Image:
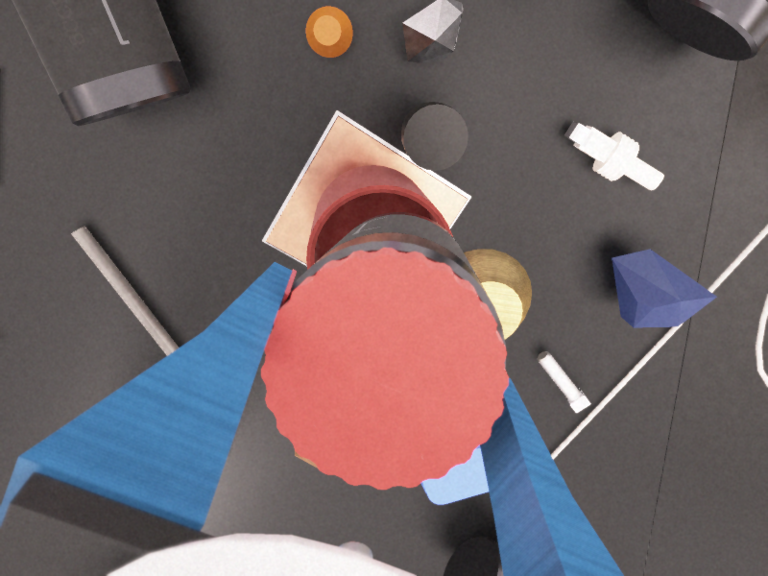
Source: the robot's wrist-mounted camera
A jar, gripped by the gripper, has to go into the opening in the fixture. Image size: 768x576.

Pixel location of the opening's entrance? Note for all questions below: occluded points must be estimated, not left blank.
(381, 260)
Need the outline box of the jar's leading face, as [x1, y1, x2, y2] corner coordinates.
[335, 216, 464, 343]
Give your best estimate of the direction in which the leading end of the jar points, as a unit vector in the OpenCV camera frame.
[0.05, -0.19, 0.98]
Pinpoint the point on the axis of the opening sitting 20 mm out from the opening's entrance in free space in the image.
(384, 271)
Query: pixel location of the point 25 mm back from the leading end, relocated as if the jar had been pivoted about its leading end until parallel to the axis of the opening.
(405, 299)
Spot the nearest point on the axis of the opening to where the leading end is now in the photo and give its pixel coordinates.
(385, 275)
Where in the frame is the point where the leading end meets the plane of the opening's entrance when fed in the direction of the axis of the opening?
(394, 265)
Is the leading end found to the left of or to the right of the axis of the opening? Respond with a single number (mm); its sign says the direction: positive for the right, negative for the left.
5.5
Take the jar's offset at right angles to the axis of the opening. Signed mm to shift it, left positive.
5.5 mm
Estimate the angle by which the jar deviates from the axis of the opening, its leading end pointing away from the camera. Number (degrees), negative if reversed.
9
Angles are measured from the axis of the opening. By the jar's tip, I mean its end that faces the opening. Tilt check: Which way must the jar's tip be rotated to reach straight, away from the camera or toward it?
The tip must be rotated 9° toward the camera.
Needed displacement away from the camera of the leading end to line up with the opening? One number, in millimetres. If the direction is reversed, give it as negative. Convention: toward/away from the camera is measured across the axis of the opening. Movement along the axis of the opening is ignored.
-4.7
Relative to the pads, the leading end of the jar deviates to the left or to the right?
right
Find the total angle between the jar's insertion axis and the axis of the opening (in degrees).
11°
